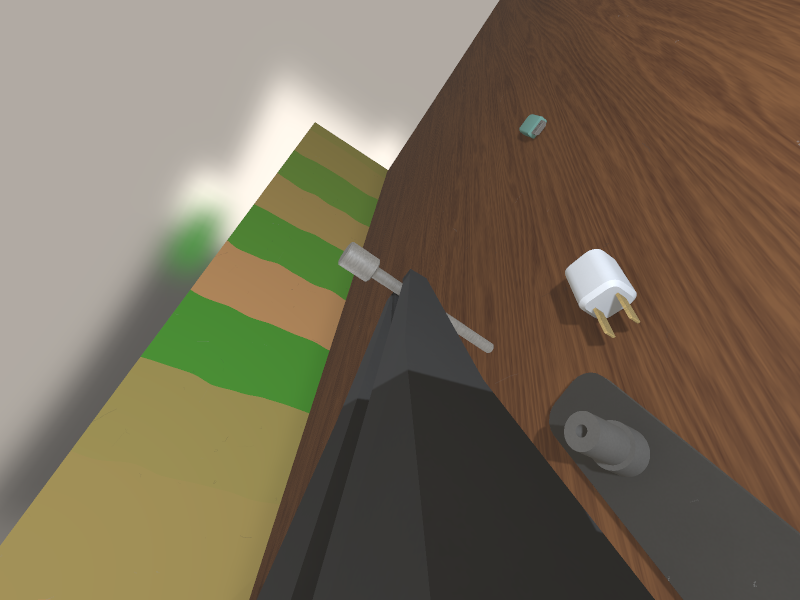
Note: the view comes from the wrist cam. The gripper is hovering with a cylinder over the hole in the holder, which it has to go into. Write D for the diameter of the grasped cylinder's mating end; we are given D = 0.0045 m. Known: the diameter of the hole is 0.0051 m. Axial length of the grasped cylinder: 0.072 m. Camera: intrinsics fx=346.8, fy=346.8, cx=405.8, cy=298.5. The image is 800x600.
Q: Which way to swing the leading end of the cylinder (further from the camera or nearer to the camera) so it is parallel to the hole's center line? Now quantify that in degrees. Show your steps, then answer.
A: If it were straight, the cylinder would be seen about 55° from end-on
It's seen about 55° from end-on
Its tail end leans 55 - 55 = 0°
=> 0°
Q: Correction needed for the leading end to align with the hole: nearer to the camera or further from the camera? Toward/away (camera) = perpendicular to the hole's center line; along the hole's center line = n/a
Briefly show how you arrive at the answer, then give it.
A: Leading end at [490, 348], hole at [581, 430]
Gap along the axis ≈ 36.9 mm
Pushed straight in, it lands at [551, 380]
Its miss has a component of 47.3 px further from the camera
Scale that way ≈ 2.01 px/mm
Offset = 47.3 / 2.01 = 23.5 mm
=> nearer
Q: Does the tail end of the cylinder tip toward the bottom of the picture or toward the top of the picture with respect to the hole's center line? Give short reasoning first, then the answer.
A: Leading end at [490, 348]
50 mm back along its center line: [394, 285]
If it were straight, that would be at [388, 296]
The difference has a component of 12.4 px toward the top of the picture
At about 2.7 px/mm, that's 12.4 / 2.7 = 4.6 mm
Its tail end leans asin(4.6 / 50) = 5° that way, so its leading end points toward the bottom of the picture
=> up
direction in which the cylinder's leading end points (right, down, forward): [0.79, 0.52, 0.34]
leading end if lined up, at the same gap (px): [511, 398]
